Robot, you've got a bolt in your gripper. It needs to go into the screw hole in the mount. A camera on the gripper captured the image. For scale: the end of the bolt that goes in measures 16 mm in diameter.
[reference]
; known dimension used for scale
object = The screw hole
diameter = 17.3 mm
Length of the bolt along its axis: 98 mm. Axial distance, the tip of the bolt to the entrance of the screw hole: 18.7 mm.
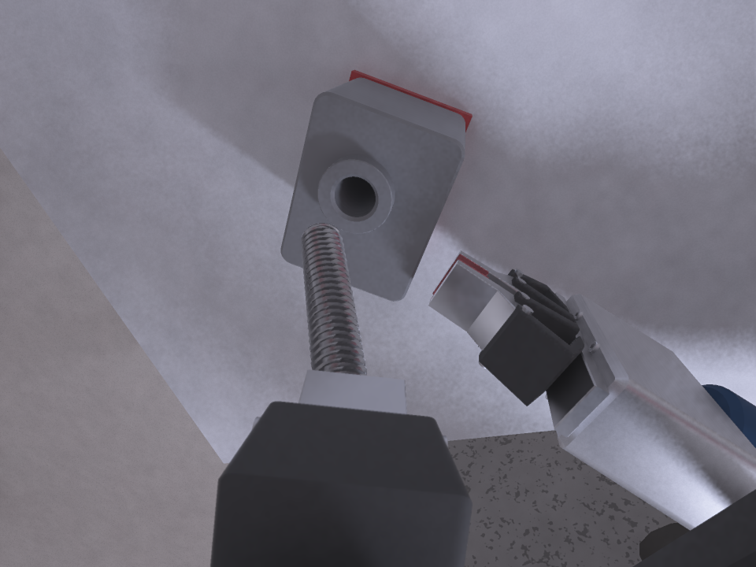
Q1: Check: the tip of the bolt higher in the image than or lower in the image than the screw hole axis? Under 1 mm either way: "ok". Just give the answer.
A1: Lower
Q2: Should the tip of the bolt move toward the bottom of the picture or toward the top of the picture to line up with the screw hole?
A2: Up
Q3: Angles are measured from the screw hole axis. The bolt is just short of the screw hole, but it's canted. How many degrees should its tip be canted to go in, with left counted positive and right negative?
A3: -20°
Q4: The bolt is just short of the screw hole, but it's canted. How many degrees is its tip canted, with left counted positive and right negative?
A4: +20°
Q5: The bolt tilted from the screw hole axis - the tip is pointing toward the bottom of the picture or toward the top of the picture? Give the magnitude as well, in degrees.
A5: Up, 14°
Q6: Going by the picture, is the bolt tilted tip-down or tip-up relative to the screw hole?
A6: tip-up
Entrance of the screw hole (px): [354, 198]
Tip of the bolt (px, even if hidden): [321, 238]
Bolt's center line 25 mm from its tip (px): [327, 282]
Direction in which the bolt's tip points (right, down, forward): [-0.17, -0.68, 0.71]
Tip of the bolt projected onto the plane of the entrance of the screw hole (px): [334, 220]
